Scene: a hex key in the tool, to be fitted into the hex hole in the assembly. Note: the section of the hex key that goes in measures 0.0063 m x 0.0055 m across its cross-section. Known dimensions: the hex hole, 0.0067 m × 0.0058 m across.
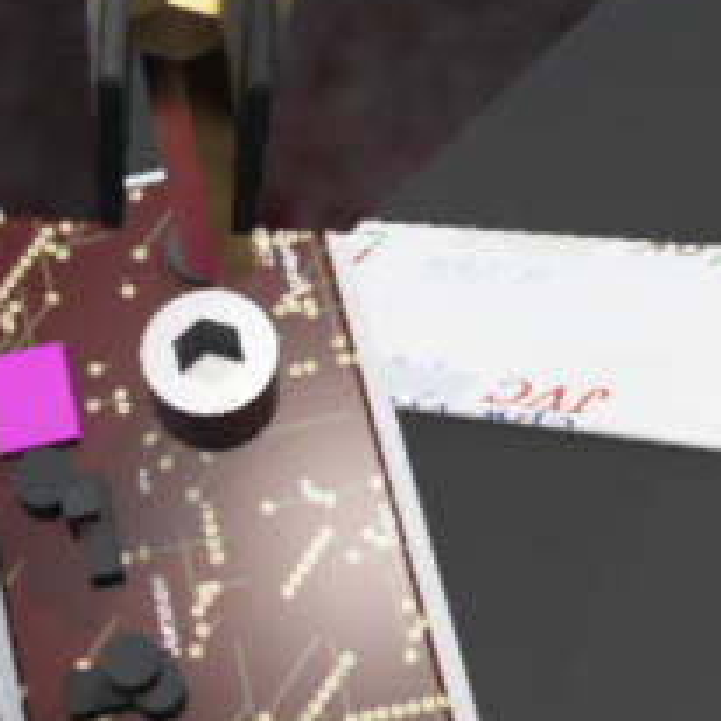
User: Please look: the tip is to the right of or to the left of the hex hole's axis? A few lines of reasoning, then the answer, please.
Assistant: Tip at [221, 253], hex hole at [209, 350]
Gap along the axis ≈ 18.5 mm
Pushed straight in, it lands at [234, 355]
Its miss has a component of 24.8 px right
Scale that way ≈ 11.86 px/mm
Offset = 24.8 / 11.86 = 2.1 mm
=> right
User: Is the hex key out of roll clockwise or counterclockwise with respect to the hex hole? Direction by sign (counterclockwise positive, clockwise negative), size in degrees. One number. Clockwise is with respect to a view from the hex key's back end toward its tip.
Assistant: -12
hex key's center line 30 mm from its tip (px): [183, 33]
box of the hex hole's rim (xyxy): [172, 317, 245, 384]
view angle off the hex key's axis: 28°
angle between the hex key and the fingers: 8°
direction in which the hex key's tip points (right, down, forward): [0.11, 0.39, 0.91]
